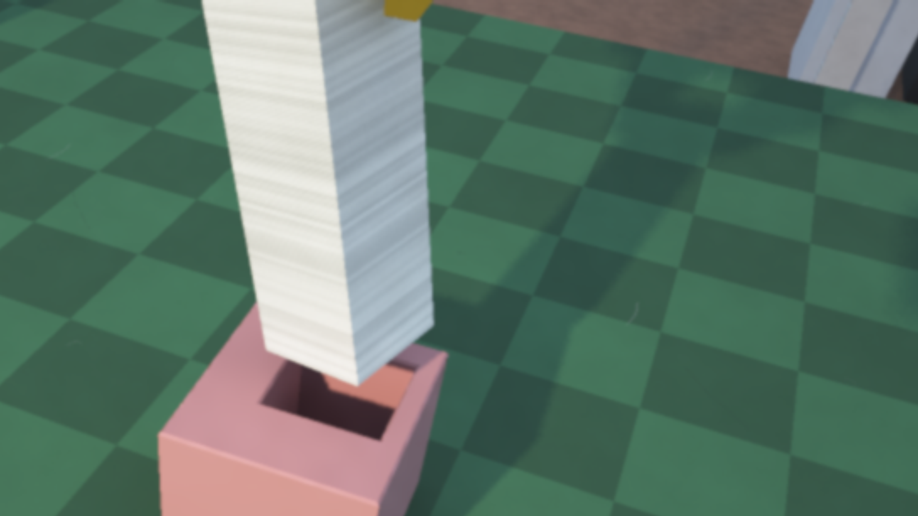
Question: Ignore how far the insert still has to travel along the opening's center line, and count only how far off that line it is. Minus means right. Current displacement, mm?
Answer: -0.9 mm

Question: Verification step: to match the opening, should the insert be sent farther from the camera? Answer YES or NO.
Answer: NO

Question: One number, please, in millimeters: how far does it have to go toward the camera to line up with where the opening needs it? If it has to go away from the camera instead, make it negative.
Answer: +4.1 mm

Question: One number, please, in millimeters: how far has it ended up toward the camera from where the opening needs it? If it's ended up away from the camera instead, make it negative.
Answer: -4.1 mm

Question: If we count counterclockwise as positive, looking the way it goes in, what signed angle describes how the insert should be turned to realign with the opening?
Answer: 21°

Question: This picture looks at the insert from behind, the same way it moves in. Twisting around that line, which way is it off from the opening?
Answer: Clockwise.

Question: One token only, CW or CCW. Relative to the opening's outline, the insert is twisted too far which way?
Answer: CW

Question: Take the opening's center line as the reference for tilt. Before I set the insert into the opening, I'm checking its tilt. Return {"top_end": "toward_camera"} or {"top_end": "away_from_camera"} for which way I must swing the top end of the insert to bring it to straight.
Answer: {"top_end": "toward_camera"}

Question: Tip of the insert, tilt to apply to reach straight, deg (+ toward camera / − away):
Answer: -3°

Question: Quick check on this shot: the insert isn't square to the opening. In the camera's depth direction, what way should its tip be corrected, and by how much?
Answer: Away from the camera, 3°

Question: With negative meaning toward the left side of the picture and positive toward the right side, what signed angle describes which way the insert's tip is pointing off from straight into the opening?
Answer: +12°

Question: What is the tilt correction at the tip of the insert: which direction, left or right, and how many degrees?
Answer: Left, 12°

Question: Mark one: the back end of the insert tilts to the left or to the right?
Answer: left
